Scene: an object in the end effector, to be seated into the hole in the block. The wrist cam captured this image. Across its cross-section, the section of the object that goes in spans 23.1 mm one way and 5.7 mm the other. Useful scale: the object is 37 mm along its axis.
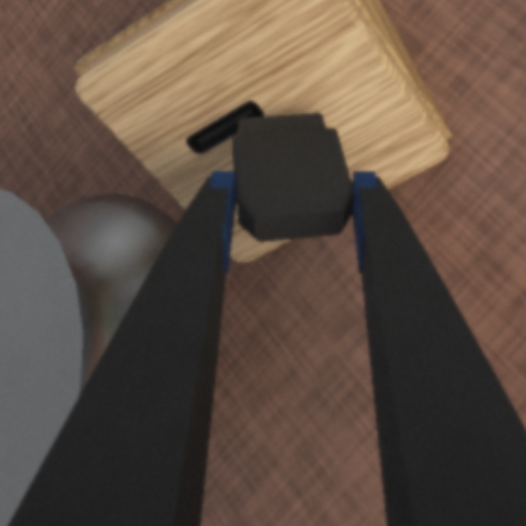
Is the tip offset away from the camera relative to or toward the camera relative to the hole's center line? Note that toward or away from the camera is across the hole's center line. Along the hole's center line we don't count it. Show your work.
Tip at (281, 123), hole at (224, 128)
Gap along the axis ≈ 5.5 mm
Pushed straight in, it lands at (281, 112)
Its miss has a component of 20.8 px toward the camera
Scale that way ≈ 3.01 px/mm
Offset = 20.8 / 3.01 = 6.9 mm
So: toward
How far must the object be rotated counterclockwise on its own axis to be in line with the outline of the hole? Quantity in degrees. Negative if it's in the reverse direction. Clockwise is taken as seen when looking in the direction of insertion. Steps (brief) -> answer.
Across its tip, its midline runs from (238, 126) to (322, 119)
Matched to the hole, that would run from (246, 144) to (316, 101)
So it's rolled about 34° clockwise
So: +34
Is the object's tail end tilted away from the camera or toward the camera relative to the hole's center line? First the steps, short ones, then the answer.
If it were straight, the object would be seen about 33° from end-on
It's seen about 39° from end-on
Its tail end leans 39 - 33 = 6° away from the camera, so its tip points toward the camera
So: away
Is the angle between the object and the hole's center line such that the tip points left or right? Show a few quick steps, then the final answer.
Tip at (281, 123)
30 mm back along its center line: (295, 202)
If it were straight, that would be at (279, 193)
The difference has a component of 17.7 px right
At about 4.25 px/mm, that's 17.7 / 4.25 = 4.2 mm
Its tail end leans asin(4.2 / 30) = 8° that way, so its tip points left
So: left
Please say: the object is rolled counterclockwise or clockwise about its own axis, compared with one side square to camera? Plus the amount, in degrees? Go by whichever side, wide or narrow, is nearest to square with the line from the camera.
clockwise, 8°
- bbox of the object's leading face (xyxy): [238, 112, 322, 133]
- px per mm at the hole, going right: 3.5
